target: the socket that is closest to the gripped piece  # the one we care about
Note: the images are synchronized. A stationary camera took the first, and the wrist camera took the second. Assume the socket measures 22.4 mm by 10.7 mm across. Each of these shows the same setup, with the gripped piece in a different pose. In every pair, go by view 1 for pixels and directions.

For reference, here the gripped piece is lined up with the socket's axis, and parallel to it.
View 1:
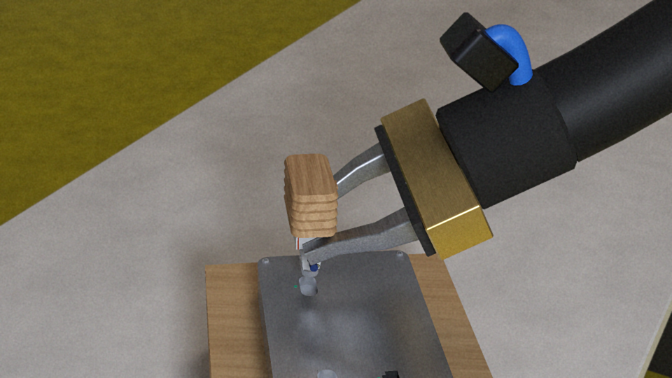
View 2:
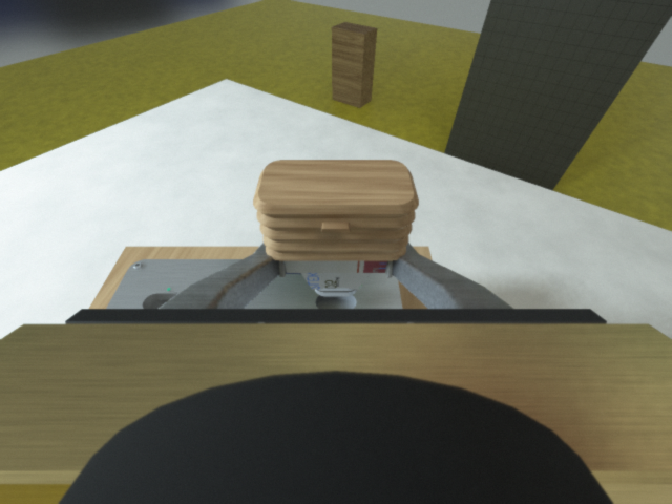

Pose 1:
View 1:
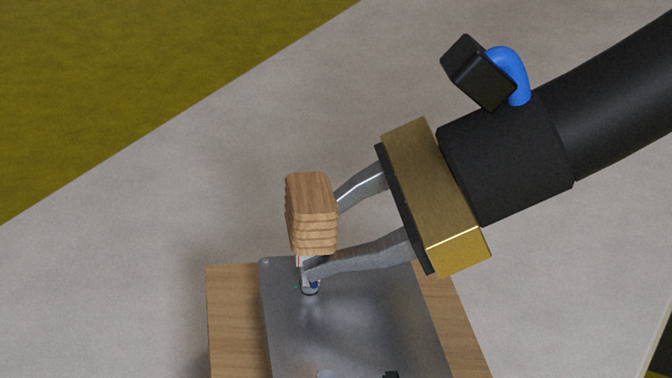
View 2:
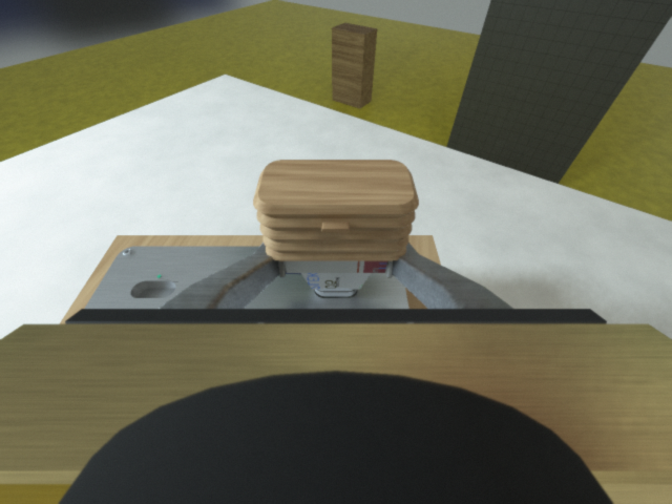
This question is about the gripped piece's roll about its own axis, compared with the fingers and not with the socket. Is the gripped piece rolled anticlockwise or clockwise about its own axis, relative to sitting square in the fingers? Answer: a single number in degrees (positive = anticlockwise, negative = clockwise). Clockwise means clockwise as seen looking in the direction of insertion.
0

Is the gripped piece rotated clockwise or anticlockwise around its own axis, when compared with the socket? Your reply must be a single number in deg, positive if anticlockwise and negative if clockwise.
0

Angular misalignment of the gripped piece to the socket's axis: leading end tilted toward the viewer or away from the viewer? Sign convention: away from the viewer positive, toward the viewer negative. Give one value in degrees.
0

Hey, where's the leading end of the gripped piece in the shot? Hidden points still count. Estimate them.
(308, 284)

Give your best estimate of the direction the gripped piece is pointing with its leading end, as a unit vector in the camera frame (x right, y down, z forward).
[-0.04, 0.87, 0.49]

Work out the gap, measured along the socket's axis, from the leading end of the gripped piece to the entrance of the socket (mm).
1.1

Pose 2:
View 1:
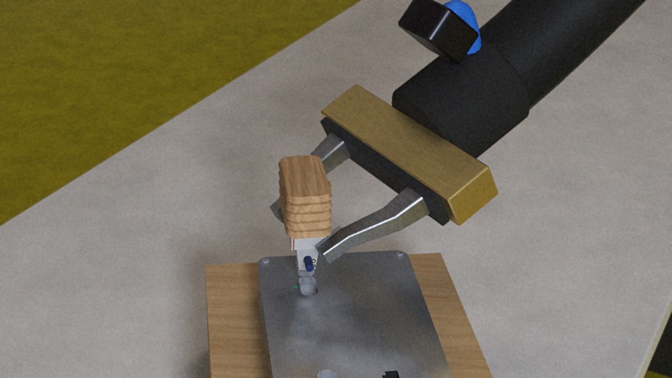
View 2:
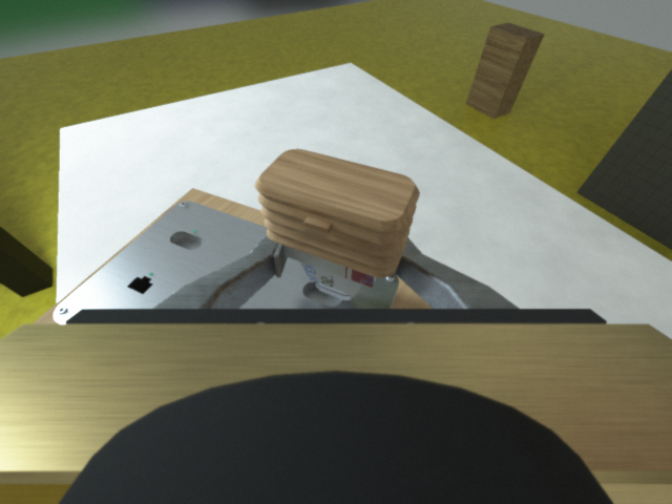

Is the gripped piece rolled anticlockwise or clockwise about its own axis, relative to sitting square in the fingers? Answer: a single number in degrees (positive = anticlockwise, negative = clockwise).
-24

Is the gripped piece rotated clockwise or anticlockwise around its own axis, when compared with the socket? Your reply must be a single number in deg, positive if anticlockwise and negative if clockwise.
0

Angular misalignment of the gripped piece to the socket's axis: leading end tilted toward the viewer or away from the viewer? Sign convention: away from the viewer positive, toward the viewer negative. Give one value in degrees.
0

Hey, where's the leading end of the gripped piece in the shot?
(304, 268)

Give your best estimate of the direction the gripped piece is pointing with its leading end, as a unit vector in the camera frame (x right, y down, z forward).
[-0.01, 0.87, 0.49]

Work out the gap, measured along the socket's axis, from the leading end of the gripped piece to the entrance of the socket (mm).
8.4

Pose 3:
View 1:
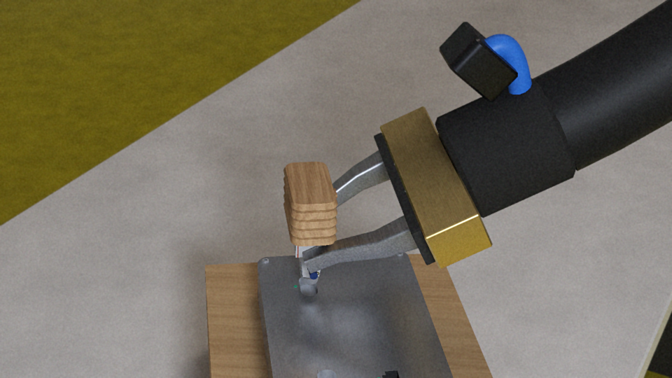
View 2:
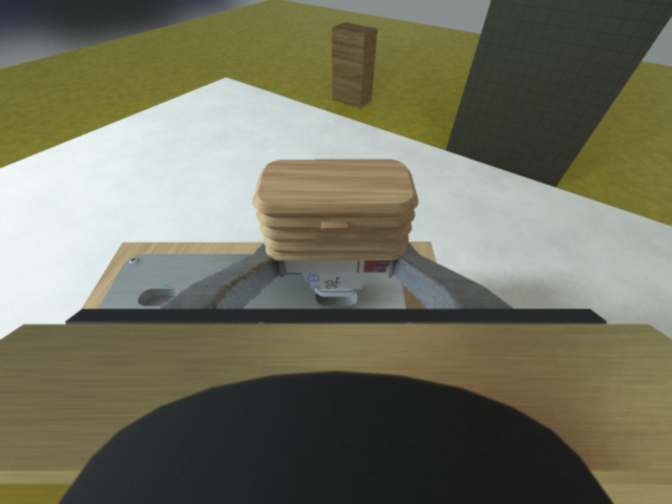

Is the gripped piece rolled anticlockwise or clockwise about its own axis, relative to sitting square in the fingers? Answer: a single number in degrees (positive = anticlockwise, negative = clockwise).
0

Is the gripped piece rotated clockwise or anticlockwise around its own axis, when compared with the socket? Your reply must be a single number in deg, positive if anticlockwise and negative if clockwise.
0

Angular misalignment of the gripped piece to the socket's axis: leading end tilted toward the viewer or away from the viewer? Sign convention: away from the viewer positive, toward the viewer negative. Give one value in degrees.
0

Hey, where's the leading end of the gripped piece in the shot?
(308, 275)

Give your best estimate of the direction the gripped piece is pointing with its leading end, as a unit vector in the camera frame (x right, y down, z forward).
[-0.02, 0.87, 0.49]

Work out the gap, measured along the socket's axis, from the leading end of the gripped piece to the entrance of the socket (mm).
8.0
